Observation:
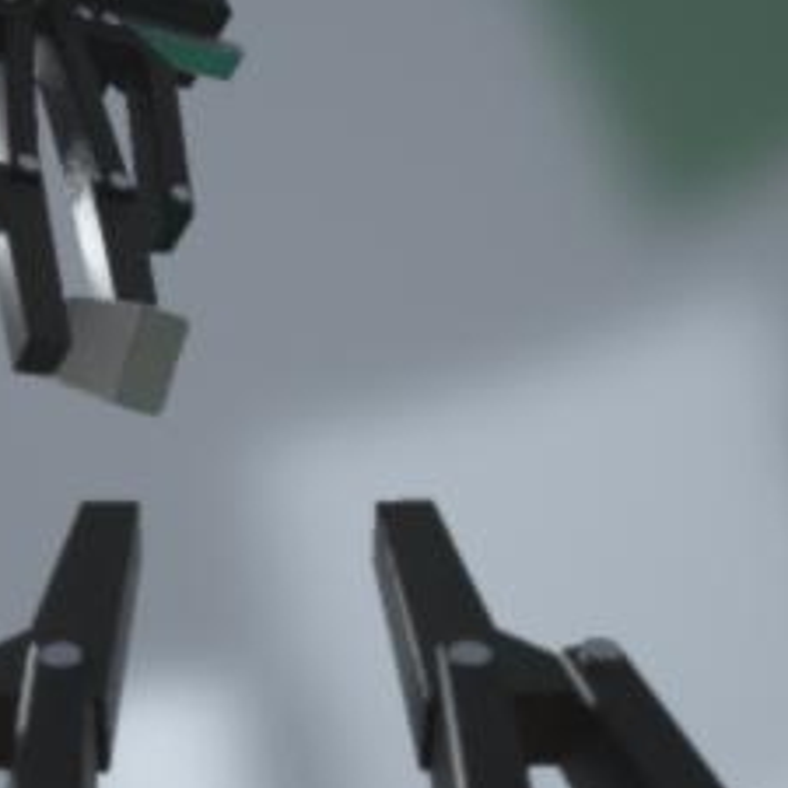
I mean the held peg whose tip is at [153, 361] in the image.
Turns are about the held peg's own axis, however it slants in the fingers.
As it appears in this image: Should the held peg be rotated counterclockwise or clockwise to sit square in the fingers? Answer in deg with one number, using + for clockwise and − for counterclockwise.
-10
